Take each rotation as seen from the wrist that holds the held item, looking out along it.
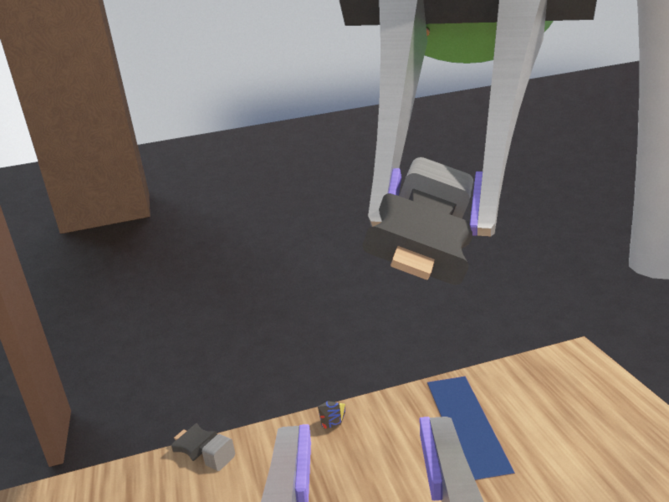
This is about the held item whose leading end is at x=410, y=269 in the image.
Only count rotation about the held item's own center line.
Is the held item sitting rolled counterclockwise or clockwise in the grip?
Counterclockwise
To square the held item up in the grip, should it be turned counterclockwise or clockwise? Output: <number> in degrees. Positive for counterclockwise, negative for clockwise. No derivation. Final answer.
-19.2
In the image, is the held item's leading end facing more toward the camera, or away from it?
Toward
